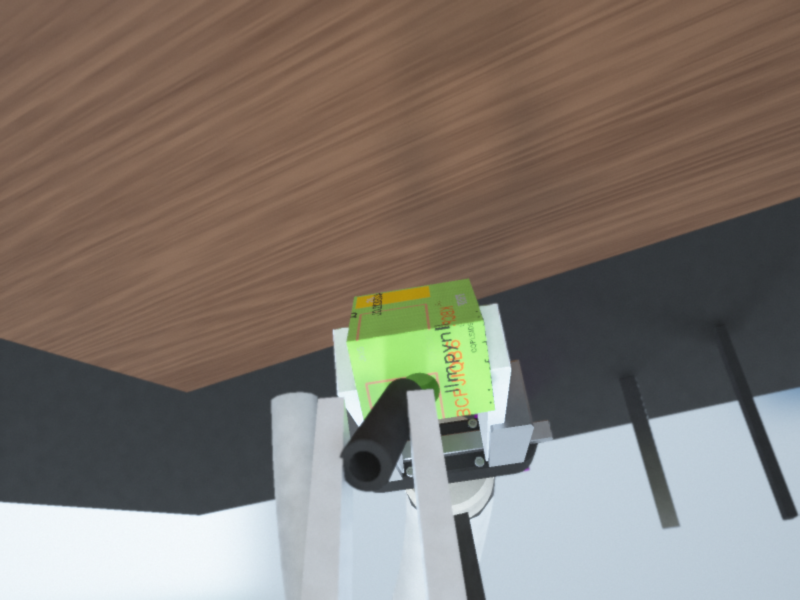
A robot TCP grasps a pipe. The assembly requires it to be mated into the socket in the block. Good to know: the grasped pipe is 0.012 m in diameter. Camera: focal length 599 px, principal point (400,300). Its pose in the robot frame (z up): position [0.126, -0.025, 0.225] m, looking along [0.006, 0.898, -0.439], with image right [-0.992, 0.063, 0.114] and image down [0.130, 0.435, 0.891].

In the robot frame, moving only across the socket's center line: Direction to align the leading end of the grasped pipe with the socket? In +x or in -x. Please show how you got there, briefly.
Move right ≈ 4.6 mm, along [-1.00, 0.03, 0.07]
Move away from the camera ≈ 0.0 mm, along [0.07, 0.73, 0.68]
x: 4.6 × -1.0 + 0.0 × 0.07 = -4.6 mm
Final answer: -x
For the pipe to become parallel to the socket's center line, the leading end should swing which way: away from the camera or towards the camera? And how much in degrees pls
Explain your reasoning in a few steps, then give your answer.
Leading end at (404,397)
30 mm back along its center line: (382,436)
If it were straight, that would be at (405,460)
The difference has a component of 21.8 px towards the camera
At about 3.49 px/mm, that's 21.8 / 3.49 = 6.2 mm
Its back end leans asin(6.2 / 30) = 12° that way, so its leading end points away from the camera
Final answer: 12° towards
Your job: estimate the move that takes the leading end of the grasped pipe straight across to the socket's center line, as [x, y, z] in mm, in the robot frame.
[-4.6, 0.2, 0.3]
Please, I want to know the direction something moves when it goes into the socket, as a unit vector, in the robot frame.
[-0.03, 0.69, -0.73]
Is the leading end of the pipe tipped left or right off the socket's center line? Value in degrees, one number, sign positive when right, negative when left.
10
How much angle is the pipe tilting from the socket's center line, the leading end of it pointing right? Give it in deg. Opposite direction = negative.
10
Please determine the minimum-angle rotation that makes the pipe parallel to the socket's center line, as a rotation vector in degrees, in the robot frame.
[-13, -7, -6]
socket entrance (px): (419,391)
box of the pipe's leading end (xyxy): [384, 378, 424, 417]
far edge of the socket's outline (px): (420,409)
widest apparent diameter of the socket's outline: 41 px
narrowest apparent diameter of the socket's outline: 36 px
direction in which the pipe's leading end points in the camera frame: [0.18, -0.15, 0.97]
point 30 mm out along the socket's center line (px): (424,450)
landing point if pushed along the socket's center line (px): (403,391)
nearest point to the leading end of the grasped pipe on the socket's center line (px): (419,397)
